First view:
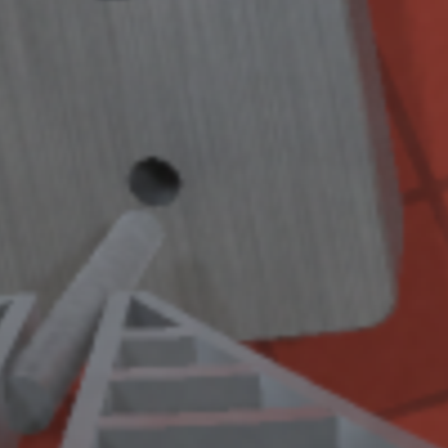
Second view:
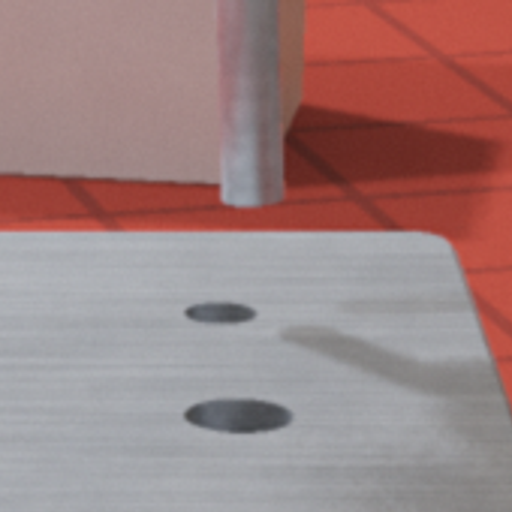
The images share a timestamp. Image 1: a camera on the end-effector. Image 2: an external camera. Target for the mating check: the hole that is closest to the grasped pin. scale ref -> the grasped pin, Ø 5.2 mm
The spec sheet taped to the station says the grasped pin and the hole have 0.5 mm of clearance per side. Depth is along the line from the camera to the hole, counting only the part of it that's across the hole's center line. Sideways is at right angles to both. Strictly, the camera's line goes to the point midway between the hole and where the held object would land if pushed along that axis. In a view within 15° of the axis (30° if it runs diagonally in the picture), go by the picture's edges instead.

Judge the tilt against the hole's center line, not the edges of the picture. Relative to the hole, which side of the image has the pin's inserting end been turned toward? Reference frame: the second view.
Right
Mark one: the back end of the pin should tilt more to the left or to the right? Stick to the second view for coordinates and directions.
right
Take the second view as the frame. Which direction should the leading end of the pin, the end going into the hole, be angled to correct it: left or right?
left
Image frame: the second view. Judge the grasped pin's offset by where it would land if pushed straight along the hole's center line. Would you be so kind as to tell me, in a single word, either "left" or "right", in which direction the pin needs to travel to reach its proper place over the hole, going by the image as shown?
left
